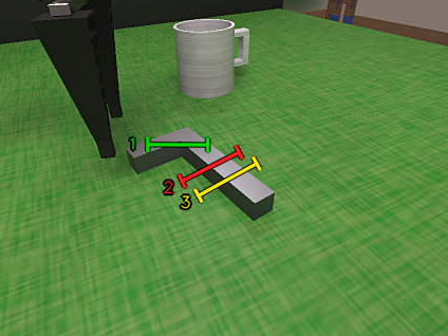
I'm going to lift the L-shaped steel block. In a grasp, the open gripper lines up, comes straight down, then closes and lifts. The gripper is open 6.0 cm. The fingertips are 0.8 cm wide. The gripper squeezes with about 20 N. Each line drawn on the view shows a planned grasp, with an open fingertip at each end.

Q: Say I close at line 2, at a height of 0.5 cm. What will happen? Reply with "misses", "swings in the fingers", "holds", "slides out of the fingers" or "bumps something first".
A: holds
